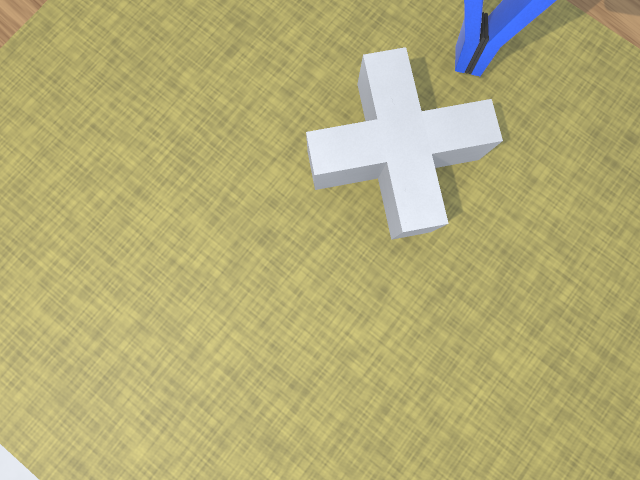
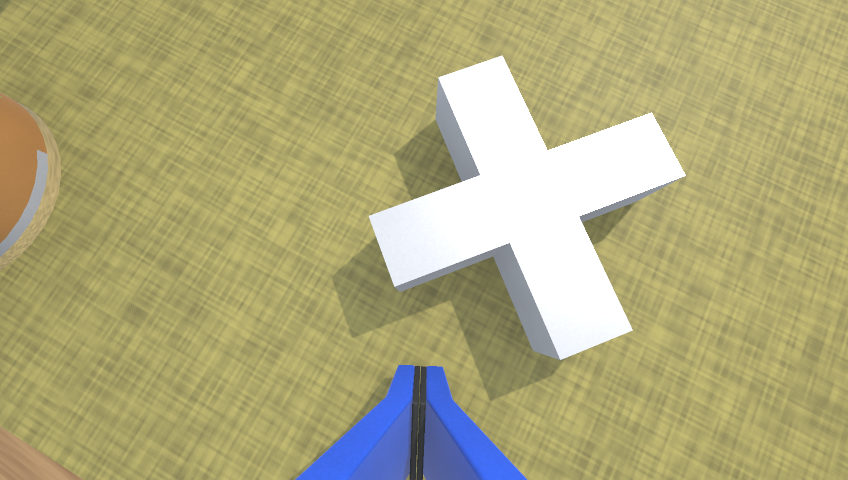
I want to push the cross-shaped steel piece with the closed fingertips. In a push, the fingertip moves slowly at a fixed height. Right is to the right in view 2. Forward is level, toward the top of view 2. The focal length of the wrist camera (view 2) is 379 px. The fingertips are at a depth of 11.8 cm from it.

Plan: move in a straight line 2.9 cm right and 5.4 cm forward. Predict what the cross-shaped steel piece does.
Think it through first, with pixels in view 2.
The push goes from (419, 400) to (505, 231).
In view 2, it goes mostly up.
The center of mass is at (518, 207). Projected to the push's height, it's at (512, 214).
The push's line passes through the center of mass.
Pushing up, through the center of mass, slides it with almost no turn.
Answer: It slides along with almost no turn.
